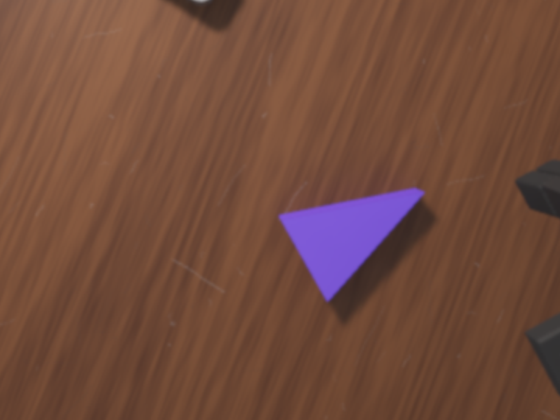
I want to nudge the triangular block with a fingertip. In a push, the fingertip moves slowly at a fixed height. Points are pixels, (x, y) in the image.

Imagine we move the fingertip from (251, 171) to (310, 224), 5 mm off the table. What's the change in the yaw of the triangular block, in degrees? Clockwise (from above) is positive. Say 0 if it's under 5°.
-18
